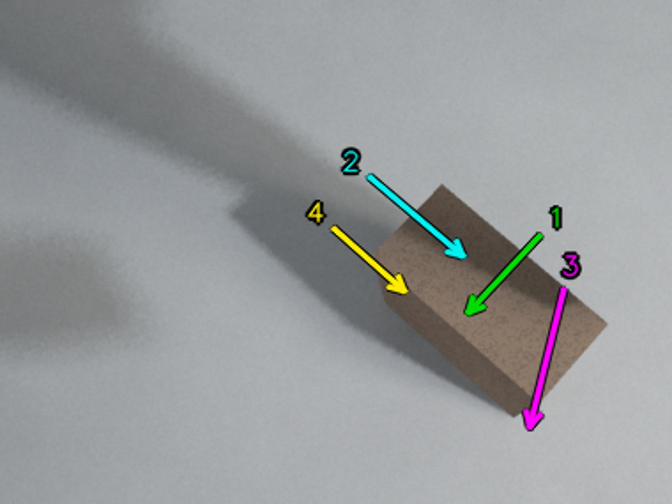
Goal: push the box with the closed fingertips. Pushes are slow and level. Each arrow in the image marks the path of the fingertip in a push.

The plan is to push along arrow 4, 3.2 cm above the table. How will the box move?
It slides, and turns counterclockwise by about 5° (seen from above).
